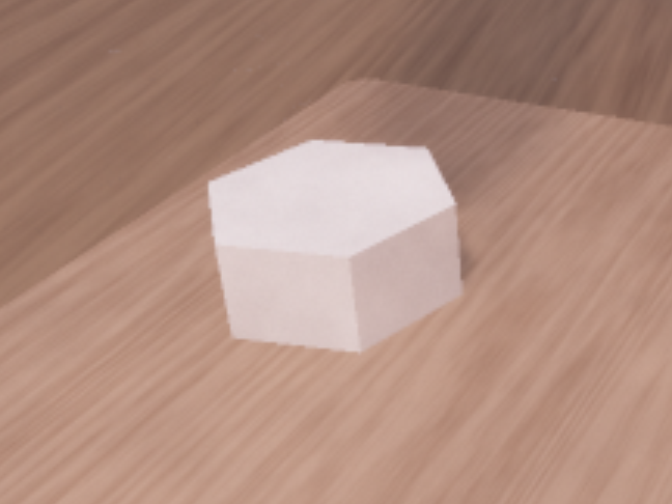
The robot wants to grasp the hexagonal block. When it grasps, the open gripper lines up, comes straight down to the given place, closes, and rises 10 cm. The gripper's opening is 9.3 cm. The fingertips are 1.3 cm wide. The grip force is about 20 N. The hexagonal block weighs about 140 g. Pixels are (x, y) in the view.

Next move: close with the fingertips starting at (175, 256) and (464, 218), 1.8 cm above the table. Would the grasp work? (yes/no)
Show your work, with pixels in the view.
Way in: clear.
The fingers overlap it by 1.6 cm from their tips.
Width at the pads: 7.4 cm
Once gripped, the pads press on it head-on.
Weight: about 140 g
Center of mass: (334, 238), 0.0 cm horizontally from the middle of where it's gripped
The pads can hold that.
Answer: yes
